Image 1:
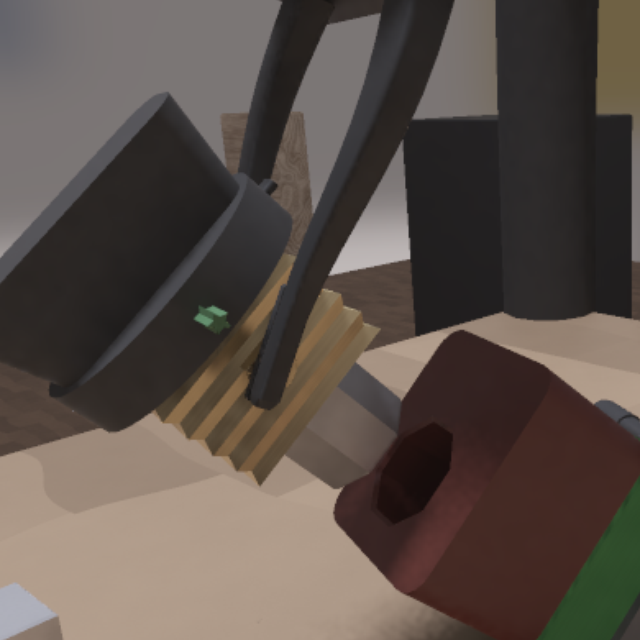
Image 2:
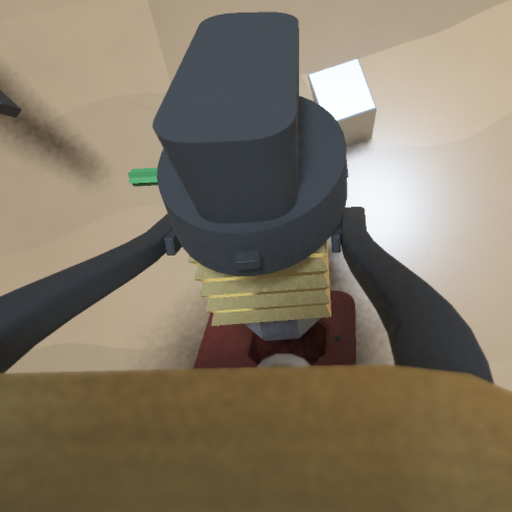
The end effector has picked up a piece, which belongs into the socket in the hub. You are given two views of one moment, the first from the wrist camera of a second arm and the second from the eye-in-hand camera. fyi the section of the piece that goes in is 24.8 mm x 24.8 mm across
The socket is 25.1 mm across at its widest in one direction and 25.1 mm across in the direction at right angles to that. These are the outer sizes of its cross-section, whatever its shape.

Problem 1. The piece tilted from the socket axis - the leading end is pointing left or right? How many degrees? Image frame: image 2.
1 degree right

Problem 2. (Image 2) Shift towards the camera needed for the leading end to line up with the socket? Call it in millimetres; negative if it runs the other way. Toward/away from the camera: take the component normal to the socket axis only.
0.0

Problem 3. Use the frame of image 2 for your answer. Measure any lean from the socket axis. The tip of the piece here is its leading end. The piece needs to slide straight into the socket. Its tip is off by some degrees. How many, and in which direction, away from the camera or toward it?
5 degrees, away from the camera.

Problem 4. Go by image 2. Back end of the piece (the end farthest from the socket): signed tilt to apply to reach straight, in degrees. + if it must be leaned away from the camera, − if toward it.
5°
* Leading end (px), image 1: (361, 440)
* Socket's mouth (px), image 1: (411, 469)
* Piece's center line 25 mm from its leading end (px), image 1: (280, 378)
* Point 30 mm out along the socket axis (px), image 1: (313, 410)
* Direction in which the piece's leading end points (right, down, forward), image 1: [0.60, 0.59, 0.54]
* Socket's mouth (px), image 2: (288, 339)
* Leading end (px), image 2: (283, 307)
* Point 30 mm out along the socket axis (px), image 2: (279, 274)
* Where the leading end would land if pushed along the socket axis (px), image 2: (288, 339)
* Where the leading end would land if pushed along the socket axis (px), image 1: (411, 470)
